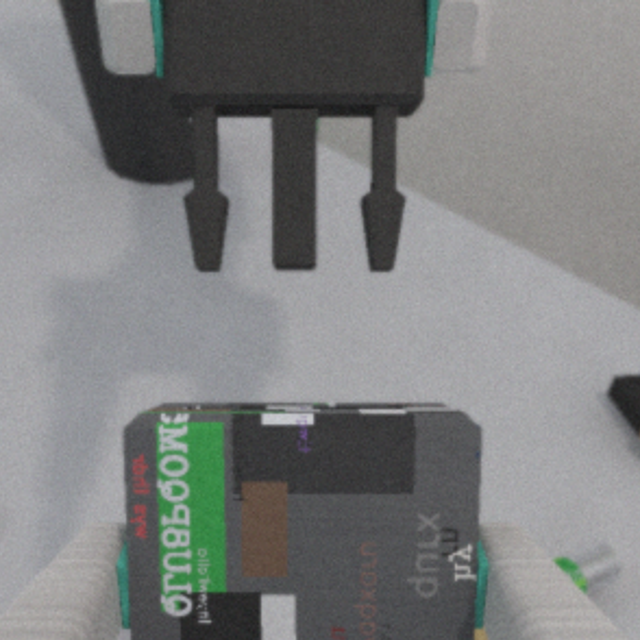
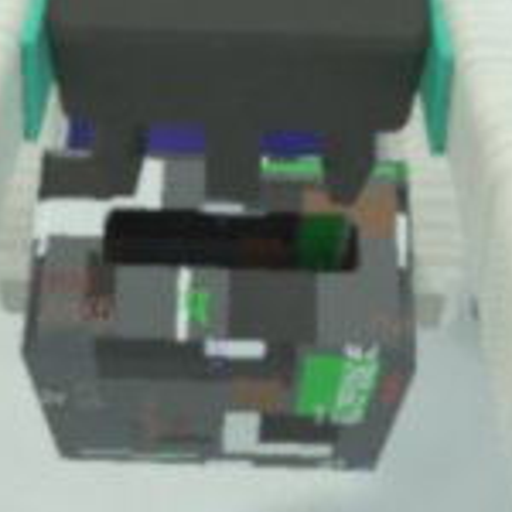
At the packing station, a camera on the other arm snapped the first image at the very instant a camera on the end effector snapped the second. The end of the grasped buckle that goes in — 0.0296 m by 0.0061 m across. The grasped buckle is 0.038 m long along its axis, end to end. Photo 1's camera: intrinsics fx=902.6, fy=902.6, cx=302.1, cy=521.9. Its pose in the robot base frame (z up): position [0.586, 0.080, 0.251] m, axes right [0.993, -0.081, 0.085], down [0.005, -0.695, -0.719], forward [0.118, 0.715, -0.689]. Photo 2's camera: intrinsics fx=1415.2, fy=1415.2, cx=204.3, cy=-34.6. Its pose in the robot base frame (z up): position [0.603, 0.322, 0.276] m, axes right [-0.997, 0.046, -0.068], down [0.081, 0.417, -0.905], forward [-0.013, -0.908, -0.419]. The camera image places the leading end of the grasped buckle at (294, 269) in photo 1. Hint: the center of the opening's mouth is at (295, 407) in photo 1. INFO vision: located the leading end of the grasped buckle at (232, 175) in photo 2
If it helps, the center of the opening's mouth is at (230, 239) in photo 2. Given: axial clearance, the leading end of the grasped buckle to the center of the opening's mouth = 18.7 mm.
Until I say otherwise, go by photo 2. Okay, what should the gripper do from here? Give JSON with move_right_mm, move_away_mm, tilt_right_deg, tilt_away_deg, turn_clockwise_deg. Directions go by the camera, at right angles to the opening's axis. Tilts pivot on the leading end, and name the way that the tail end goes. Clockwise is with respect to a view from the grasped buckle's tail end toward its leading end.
{"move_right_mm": 0.0, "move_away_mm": 0.0, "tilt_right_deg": 0, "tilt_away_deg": 0, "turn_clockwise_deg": 0}
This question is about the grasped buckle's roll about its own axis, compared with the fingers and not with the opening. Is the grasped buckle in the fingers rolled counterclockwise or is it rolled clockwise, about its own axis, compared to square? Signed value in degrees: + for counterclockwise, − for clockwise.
0
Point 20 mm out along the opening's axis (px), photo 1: (294, 260)
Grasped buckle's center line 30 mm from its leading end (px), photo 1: (294, 31)
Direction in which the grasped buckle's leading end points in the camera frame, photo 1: [0.00, 0.98, 0.19]
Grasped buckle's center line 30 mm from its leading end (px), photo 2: (236, 41)
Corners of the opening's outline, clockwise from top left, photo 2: (104, 205), (359, 214), (360, 273), (99, 264)
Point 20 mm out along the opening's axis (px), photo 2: (233, 171)
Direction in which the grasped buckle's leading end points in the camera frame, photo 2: [0.00, 0.53, 0.85]
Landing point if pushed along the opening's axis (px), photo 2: (230, 239)
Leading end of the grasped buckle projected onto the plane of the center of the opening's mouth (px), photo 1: (295, 407)
